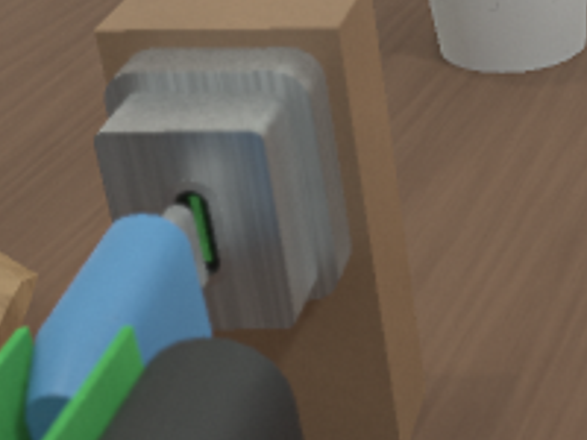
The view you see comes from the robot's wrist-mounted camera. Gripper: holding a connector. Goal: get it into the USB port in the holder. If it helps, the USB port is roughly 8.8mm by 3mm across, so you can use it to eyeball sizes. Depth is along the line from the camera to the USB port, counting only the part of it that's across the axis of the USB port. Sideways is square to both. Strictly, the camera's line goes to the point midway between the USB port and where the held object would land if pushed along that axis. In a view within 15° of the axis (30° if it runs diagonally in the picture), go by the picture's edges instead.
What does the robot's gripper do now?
It's lined up and straight, so guide it straight in.
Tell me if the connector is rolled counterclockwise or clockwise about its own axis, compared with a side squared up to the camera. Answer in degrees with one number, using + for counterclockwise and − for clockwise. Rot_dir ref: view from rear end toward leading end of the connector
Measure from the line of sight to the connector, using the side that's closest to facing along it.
36
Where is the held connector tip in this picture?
(186, 245)
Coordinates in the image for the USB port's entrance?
(197, 233)
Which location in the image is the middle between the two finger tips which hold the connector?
(105, 430)
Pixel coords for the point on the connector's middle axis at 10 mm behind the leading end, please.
(150, 307)
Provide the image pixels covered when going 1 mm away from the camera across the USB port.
9.4
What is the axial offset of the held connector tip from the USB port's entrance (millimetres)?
2.4
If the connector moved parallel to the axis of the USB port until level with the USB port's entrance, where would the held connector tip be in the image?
(195, 231)
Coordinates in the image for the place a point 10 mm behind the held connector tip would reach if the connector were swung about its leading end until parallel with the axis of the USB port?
(147, 307)
